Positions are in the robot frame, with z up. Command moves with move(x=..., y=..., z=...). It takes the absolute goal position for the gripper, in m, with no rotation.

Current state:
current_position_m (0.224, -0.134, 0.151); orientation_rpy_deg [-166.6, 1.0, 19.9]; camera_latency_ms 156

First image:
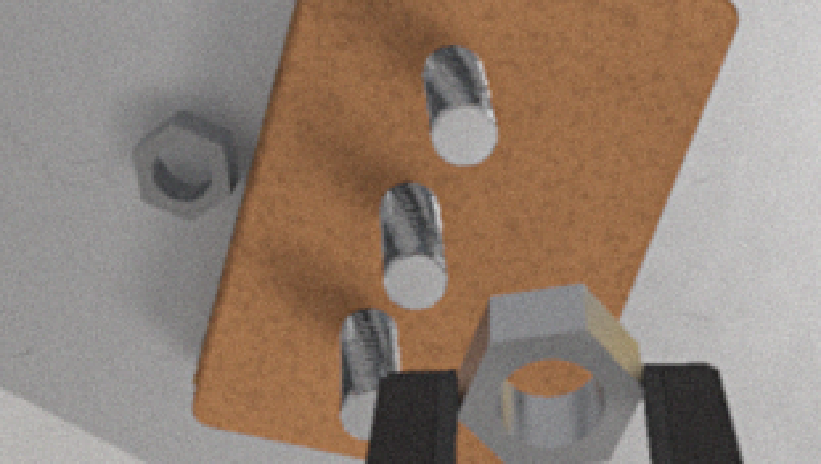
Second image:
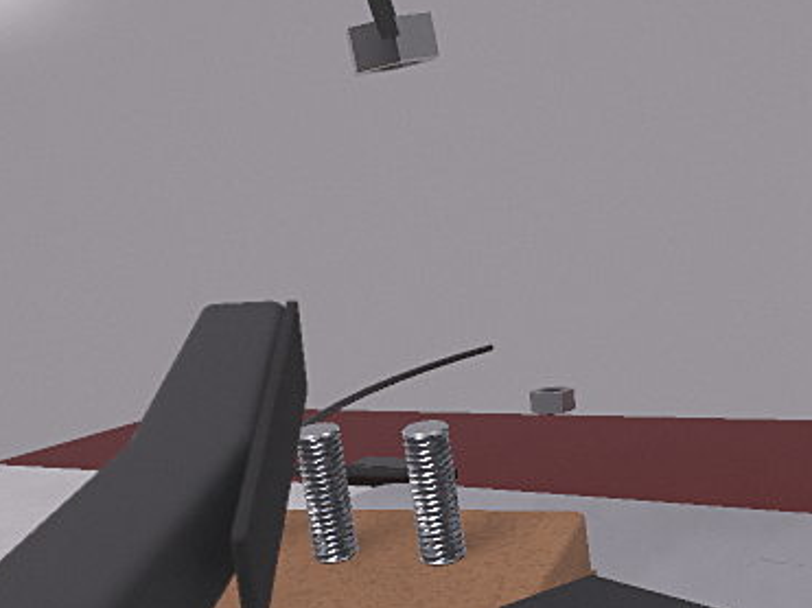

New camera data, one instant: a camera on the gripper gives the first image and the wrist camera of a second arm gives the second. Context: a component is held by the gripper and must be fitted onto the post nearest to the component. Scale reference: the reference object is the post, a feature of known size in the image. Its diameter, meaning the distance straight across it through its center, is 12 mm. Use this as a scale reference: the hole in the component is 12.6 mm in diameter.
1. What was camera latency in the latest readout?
156 ms

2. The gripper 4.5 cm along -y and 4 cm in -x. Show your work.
Now at (0.224, -0.134, 0.151)
Move by (-0.040, -0.045, 0.000)
x: 0.224 - 0.040 = 0.184
y: -0.134 - 0.045 = -0.179
z: 0.151 + 0.000 = 0.151
Answer: move(x=0.184, y=-0.179, z=0.151)
